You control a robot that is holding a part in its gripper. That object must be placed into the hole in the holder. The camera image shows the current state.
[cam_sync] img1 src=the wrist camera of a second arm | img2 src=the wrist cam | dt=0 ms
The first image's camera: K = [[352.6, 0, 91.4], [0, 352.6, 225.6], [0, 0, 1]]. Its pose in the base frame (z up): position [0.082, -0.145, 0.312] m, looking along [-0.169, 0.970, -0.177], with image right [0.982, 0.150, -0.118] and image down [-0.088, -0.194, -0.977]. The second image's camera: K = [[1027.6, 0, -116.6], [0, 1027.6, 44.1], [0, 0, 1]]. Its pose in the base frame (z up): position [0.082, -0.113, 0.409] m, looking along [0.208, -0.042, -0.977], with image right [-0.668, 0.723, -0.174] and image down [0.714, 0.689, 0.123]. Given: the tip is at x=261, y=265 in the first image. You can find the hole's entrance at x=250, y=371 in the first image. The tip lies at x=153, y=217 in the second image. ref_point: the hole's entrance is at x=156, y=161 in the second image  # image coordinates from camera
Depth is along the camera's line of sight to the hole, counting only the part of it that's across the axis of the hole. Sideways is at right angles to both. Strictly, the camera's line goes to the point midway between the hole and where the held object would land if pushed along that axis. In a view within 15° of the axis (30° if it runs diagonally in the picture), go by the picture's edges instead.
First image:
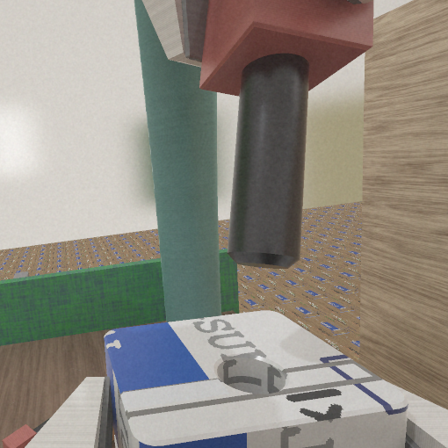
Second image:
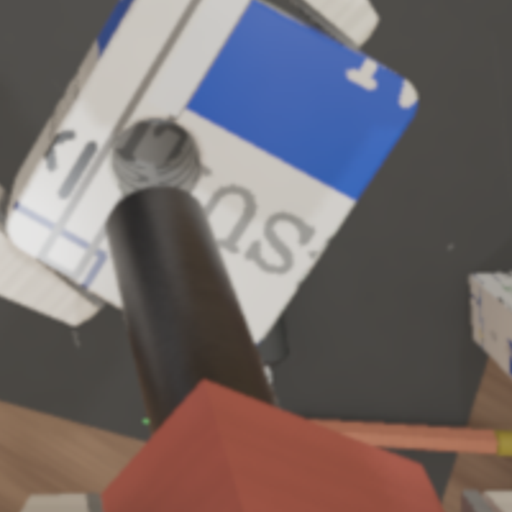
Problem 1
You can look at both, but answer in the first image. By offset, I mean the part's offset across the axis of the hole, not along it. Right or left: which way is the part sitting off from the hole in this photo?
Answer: right
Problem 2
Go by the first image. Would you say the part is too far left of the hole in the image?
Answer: No
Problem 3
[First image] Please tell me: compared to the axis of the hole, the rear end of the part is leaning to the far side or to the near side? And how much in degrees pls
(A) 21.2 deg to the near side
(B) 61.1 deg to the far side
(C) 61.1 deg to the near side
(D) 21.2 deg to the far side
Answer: D
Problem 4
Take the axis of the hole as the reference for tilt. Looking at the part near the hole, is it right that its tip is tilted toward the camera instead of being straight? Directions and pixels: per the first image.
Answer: Yes
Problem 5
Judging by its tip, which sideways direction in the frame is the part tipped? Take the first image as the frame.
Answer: Left
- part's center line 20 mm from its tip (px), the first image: x=268, y=156
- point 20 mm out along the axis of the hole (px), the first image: x=249, y=268
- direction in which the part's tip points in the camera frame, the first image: [-0.13, 0.98, -0.14]
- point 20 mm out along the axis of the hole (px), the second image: x=168, y=208
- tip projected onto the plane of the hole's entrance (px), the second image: x=143, y=167
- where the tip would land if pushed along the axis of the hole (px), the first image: x=261, y=373
